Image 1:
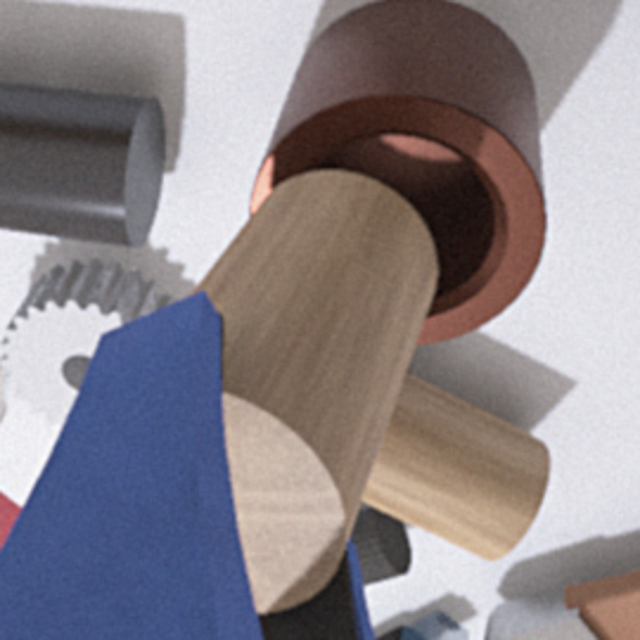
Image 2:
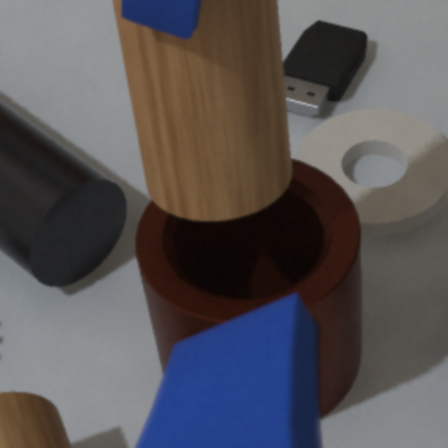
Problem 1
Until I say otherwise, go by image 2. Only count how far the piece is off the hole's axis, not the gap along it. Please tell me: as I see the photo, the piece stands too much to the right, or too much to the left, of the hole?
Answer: Too much to the left
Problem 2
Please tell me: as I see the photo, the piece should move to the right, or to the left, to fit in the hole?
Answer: To the right
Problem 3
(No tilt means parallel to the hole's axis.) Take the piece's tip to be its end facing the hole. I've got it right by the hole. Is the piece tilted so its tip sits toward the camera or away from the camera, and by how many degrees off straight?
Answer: Tip toward the camera, 9.8°
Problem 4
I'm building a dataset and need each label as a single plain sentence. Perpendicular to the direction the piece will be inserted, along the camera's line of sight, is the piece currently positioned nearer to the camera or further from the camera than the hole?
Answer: It is positioned further from the camera.
